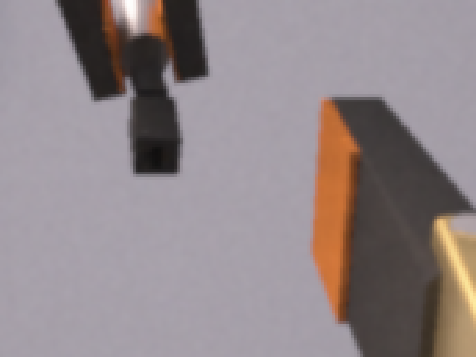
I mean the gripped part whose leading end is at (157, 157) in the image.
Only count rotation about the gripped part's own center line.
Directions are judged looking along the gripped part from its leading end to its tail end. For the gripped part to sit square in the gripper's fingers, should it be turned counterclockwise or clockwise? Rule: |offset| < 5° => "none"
Counterclockwise
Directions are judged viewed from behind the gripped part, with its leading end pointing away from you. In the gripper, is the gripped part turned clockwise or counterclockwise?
Counterclockwise
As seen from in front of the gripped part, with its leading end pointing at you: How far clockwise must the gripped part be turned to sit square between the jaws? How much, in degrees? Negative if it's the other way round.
-16
